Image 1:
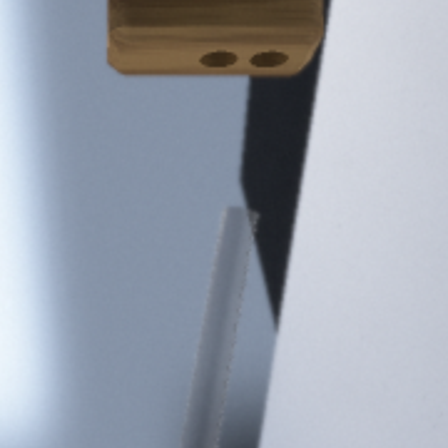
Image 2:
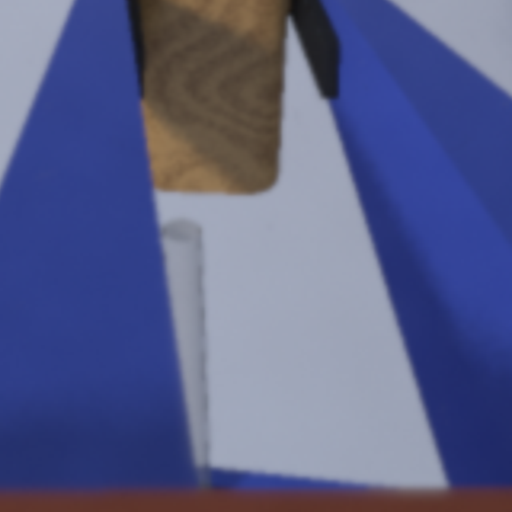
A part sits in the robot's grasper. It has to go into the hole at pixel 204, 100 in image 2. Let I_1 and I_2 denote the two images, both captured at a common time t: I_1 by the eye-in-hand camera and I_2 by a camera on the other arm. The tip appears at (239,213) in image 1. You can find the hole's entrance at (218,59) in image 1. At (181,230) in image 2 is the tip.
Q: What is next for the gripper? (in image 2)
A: Swing the part's tail end 3° to the left and 11° away from the viewer, pivoting on its tip. Move the part 3.0 mm to the right and 3.6 mm toward the viewer. Then guide it straight in.
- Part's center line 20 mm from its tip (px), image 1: (221,315)
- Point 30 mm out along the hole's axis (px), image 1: (222,212)
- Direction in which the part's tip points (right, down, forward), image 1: [0.21, -0.95, 0.23]
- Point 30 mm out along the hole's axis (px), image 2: (200,252)
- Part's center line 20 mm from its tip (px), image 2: (185,340)
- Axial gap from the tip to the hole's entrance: 29.3 mm
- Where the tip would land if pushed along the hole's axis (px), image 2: (184,83)
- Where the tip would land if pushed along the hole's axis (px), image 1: (235,65)
